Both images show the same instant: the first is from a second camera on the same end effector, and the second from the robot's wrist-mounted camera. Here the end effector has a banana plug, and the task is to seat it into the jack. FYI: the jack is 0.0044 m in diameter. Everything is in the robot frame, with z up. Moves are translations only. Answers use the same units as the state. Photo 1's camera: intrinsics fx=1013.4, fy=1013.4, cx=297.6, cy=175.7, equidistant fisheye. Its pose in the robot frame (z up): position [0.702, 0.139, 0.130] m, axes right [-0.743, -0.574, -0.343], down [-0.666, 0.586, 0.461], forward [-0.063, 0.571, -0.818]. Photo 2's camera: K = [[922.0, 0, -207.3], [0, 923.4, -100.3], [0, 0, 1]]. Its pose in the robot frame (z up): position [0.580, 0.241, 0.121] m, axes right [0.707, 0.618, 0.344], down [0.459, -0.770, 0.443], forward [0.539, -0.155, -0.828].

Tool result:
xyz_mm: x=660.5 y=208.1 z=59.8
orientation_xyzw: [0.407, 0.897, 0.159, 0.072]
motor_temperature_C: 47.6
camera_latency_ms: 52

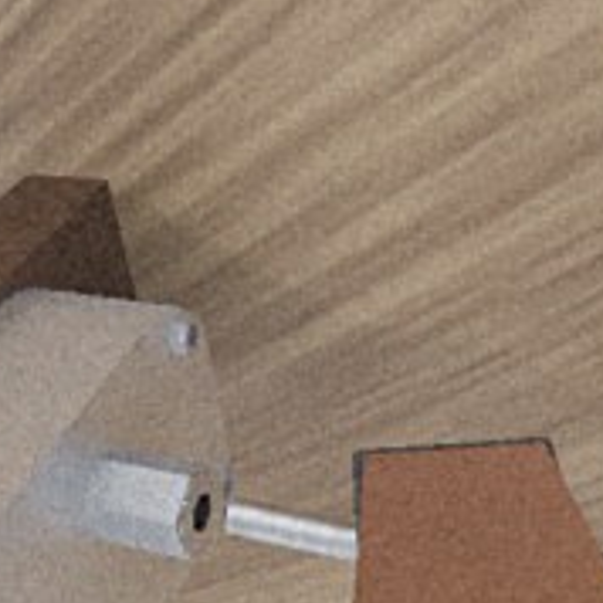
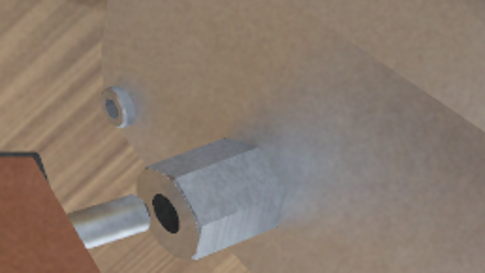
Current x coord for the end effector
660.5 mm

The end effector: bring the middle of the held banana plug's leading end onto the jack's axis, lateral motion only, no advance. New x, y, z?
x=660.8 y=207.8 z=60.8

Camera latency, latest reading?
52 ms
